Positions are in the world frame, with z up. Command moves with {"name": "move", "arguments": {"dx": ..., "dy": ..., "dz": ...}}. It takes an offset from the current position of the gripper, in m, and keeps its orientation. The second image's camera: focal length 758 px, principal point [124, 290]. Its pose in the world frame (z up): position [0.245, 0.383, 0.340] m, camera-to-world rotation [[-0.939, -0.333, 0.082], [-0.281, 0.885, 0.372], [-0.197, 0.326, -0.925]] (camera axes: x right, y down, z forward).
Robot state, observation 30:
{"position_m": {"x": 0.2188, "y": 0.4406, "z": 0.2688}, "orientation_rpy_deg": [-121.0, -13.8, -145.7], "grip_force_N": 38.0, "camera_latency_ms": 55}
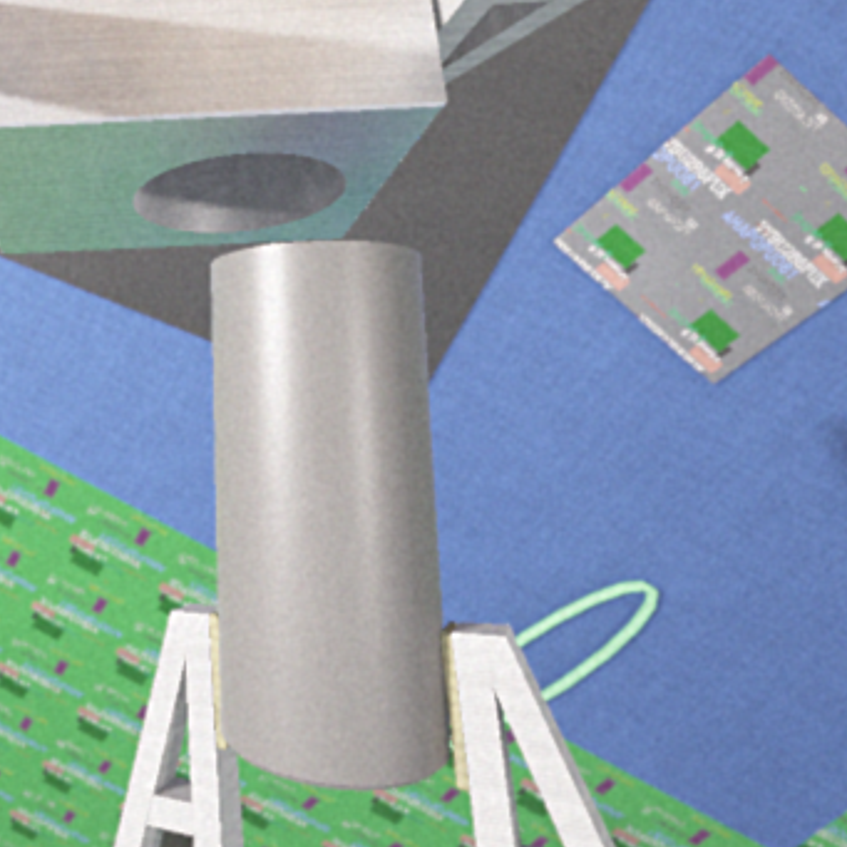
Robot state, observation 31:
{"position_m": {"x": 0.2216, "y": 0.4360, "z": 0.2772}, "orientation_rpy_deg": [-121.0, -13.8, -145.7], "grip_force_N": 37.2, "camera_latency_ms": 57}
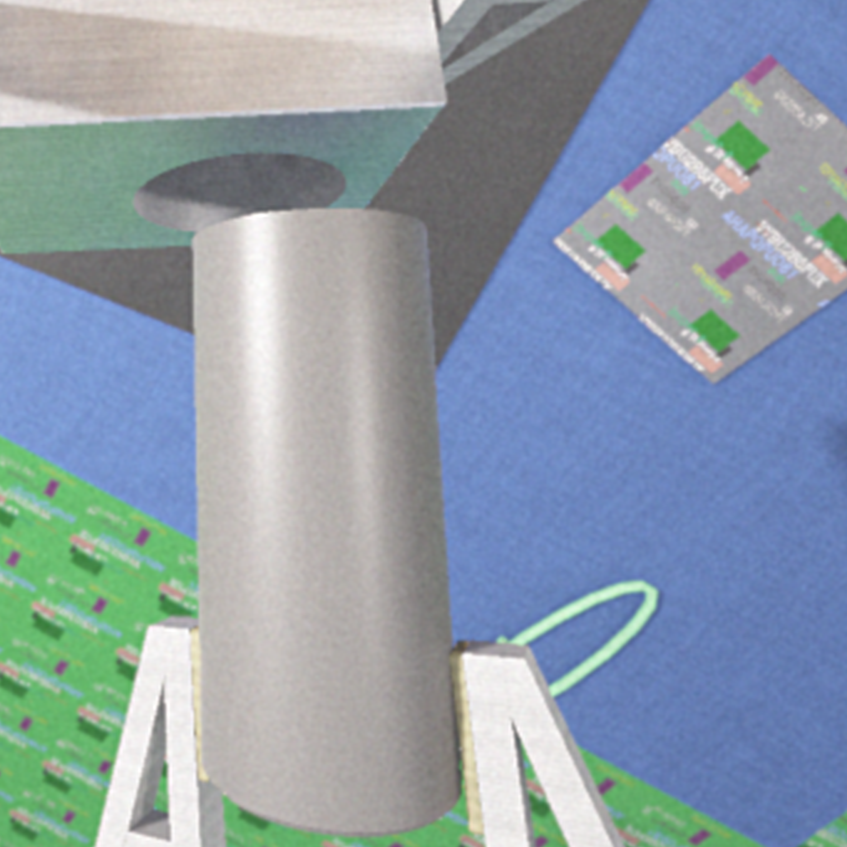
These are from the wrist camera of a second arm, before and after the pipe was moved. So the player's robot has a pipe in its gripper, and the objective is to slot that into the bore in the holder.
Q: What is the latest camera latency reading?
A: 57 ms

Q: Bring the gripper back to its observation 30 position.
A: {"name": "move", "arguments": {"dx": -0.0028, "dy": 0.0046, "dz": -0.0084}}
